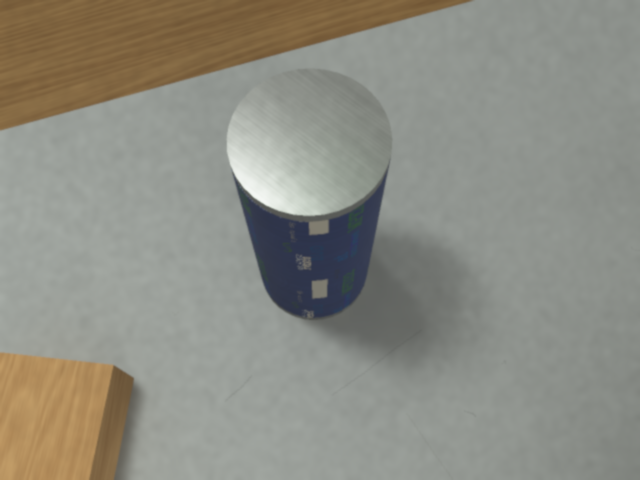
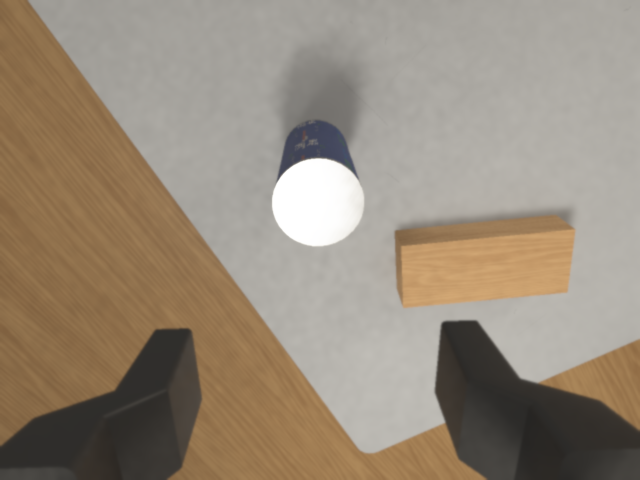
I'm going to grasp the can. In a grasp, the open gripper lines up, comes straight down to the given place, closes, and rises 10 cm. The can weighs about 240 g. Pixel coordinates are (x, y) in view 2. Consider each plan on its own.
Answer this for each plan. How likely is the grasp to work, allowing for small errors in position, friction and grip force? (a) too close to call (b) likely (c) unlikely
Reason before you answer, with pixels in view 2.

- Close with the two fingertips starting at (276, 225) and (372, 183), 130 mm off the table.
Way in: clear.
The fingers overlap it by 4 mm from their tips.
Width at the pads: 52 mm
Once gripped, the pads press on it head-on.
Weight: about 240 g
Center of mass: (316, 172), 3 mm horizontally from the middle of where it's gripped
The pads can hold that.
Answer: b

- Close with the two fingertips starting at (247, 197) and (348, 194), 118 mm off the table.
Way in: a finger hits the can at (358, 221).
Answer: c

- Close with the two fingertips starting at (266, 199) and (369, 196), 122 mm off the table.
Way in: clear.
The fingers overlap it by 12 mm from their tips.
Width at the pads: 52 mm
Once gripped, the pads press on it head-on.
Weight: about 240 g
Center of mass: (316, 172), 1 mm horizontally from the middle of where it's gripped
The pads can hold that.
Answer: b

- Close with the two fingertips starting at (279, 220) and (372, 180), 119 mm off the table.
Way in: clear.
The fingers overlap it by 15 mm from their tips.
Width at the pads: 52 mm
Once gripped, the pads press on it head-on.
Weight: about 240 g
Center of mass: (316, 172), 5 mm horizontally from the middle of where it's gripped
The pads can hold that.
Answer: b

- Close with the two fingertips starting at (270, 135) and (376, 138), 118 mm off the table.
Way in: clear.
The fingers overlap it by 16 mm from their tips.
They meet a corner or a slope.
That's too steep for friction to hold.
Answer: c
